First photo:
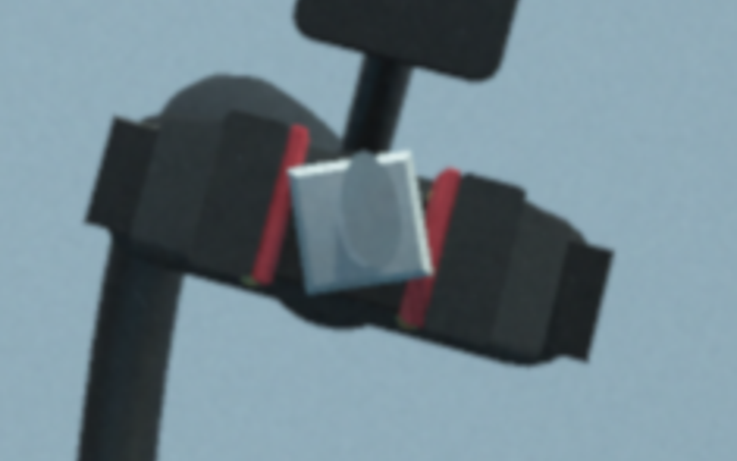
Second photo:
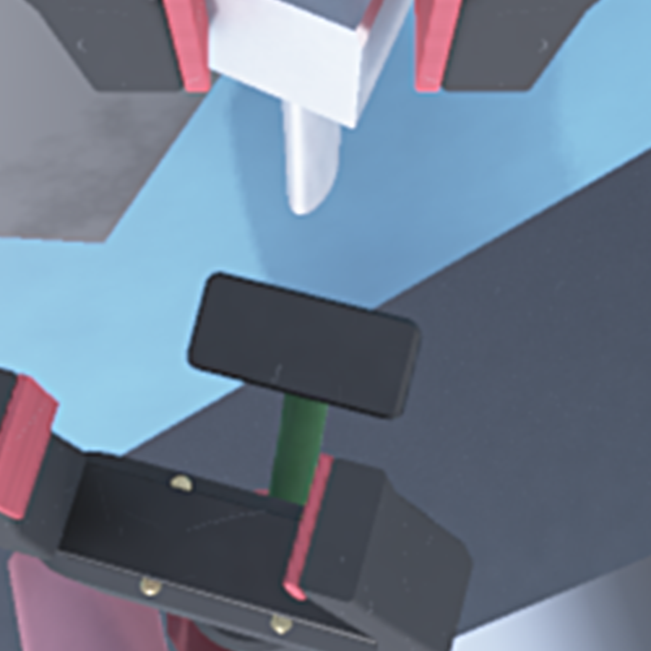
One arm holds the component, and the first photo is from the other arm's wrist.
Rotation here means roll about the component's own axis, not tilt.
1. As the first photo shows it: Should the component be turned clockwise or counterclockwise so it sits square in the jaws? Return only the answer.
Clockwise
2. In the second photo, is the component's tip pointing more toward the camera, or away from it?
Away
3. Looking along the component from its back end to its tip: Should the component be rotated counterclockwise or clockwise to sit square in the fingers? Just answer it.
Counterclockwise
